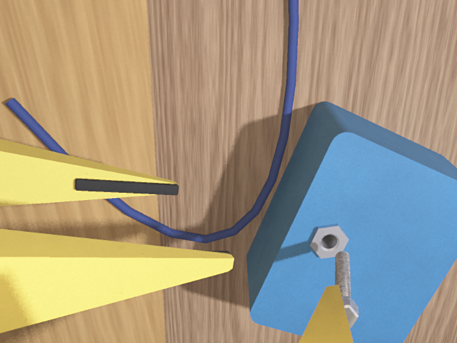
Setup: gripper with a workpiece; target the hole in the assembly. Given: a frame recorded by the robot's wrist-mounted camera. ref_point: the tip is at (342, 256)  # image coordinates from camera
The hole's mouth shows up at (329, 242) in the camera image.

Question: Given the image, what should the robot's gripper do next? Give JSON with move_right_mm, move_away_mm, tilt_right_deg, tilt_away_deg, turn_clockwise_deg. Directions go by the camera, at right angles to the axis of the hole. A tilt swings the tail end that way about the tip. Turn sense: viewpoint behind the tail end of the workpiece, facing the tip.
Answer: {"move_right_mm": -3.0, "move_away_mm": 0.1, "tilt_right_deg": 10, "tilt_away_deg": 4, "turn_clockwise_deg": 0}

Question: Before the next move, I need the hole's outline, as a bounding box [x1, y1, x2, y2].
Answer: [321, 235, 337, 249]

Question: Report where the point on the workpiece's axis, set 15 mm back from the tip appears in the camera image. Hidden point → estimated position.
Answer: (342, 276)

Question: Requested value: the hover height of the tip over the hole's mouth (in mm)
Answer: 14.8

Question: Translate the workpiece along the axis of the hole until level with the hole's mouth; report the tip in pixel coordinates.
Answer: (335, 239)
